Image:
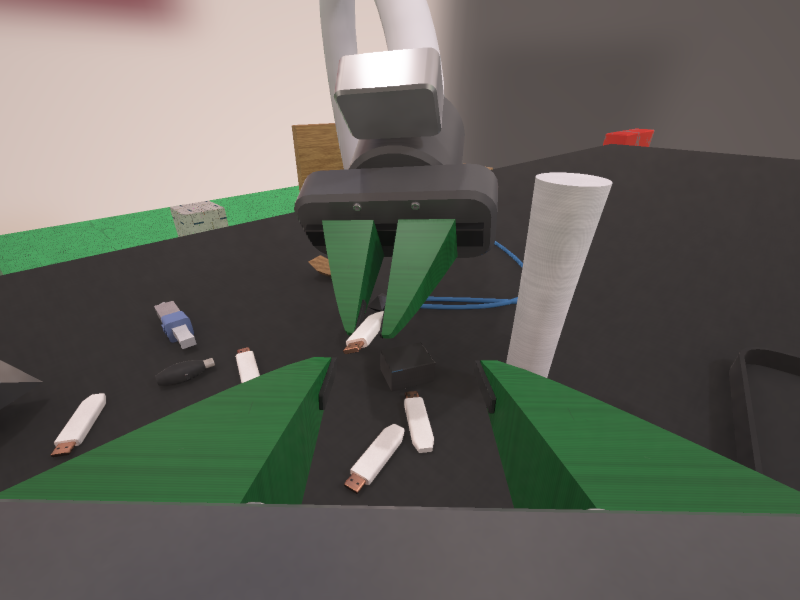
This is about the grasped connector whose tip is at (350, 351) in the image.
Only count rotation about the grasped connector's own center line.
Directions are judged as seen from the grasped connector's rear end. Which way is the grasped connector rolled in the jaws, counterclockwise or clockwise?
clockwise
